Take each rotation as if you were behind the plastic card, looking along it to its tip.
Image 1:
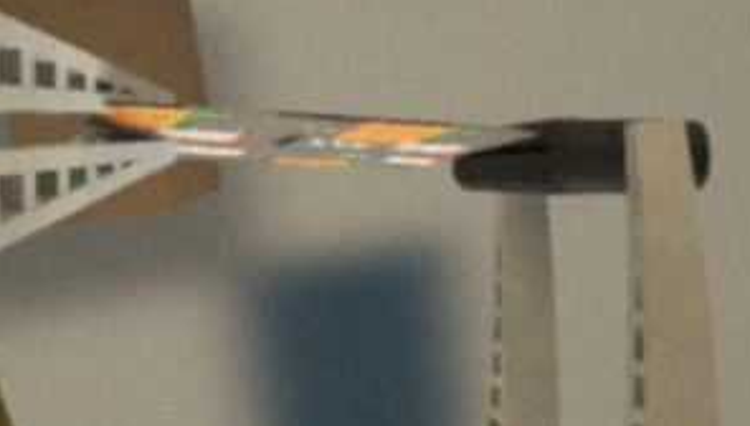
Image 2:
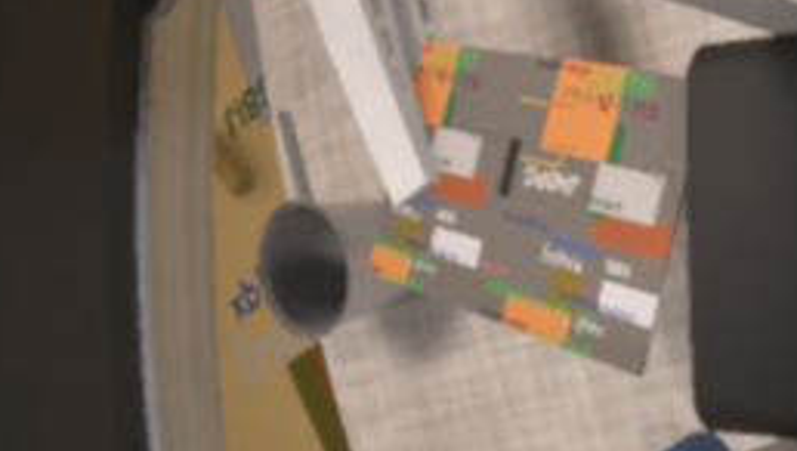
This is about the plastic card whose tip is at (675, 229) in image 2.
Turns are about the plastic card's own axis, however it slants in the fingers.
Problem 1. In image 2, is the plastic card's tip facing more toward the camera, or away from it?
Toward
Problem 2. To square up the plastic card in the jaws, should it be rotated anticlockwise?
No
